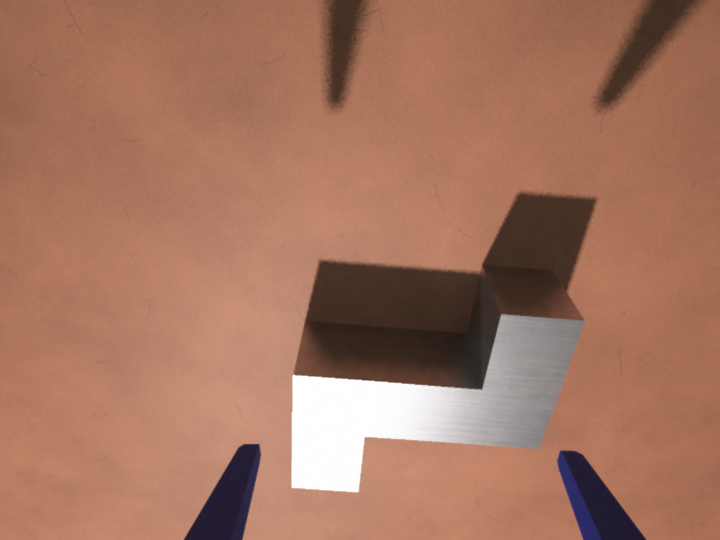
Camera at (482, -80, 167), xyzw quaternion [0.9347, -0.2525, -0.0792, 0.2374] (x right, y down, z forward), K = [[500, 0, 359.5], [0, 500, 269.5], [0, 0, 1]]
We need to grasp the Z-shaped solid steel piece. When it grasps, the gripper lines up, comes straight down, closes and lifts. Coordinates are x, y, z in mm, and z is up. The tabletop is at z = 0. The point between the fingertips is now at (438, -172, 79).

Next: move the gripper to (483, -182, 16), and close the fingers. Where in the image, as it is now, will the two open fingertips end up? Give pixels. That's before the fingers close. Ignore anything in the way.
(415, 278) and (633, 281)

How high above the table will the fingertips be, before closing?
16 mm

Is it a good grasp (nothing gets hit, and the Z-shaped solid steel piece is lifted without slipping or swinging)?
No

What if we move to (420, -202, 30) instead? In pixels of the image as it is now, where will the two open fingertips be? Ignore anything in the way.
(293, 410) and (496, 414)

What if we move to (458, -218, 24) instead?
(404, 391) and (607, 394)

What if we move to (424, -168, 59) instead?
(226, 404) and (485, 409)

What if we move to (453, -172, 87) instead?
(304, 457) and (633, 465)

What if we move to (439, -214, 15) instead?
(354, 386) and (545, 390)

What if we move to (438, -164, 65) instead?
(252, 391) and (532, 397)

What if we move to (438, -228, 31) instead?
(371, 439) and (569, 443)
